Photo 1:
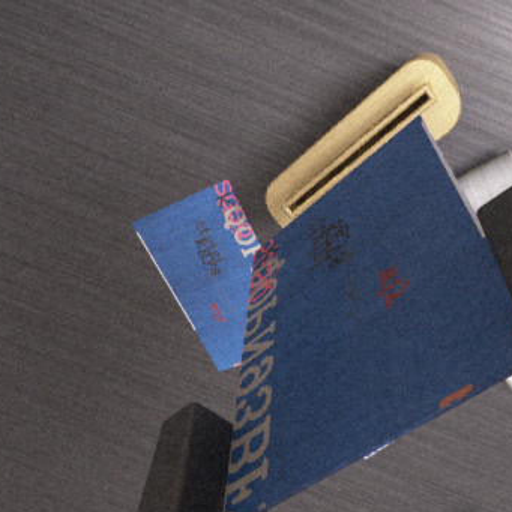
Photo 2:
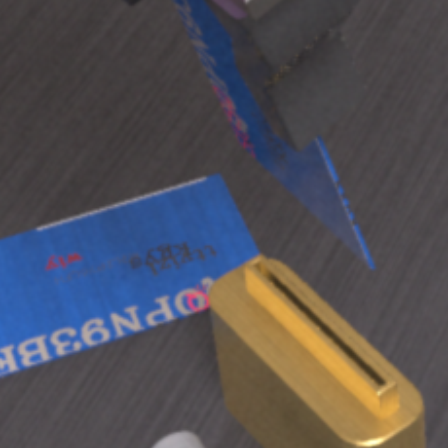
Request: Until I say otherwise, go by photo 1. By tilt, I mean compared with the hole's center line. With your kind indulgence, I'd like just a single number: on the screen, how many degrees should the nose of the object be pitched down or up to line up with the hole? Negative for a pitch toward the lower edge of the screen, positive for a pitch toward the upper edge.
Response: -9°

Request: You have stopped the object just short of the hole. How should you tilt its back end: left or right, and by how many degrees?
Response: Left, 12°

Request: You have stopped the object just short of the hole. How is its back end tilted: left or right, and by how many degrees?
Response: Right, 12°
